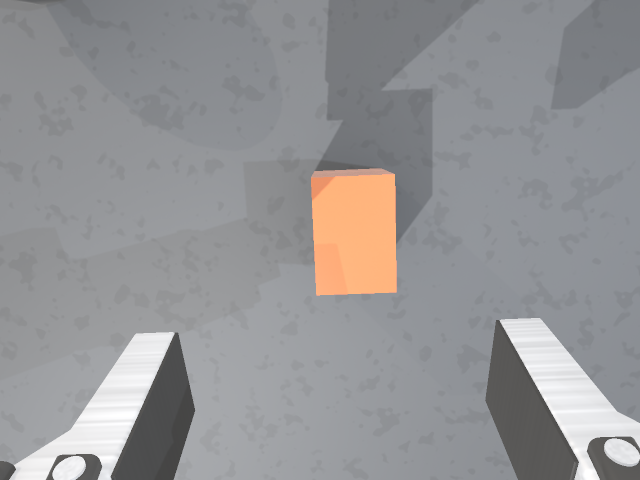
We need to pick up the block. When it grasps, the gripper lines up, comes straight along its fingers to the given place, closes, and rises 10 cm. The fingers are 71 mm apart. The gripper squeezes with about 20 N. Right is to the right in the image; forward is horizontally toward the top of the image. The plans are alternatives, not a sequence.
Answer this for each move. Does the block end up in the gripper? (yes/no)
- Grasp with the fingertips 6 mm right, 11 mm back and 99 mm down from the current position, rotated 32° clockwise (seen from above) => no
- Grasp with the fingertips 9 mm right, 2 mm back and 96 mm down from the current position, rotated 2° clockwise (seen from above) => yes
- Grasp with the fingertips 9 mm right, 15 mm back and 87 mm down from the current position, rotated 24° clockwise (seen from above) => no
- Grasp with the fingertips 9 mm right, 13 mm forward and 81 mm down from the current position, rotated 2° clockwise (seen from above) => yes
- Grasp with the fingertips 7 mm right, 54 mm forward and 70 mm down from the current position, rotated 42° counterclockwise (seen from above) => no
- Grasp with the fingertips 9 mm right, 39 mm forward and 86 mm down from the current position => yes
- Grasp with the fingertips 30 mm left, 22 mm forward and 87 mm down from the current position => no
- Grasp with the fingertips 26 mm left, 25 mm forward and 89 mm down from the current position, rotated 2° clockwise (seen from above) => no
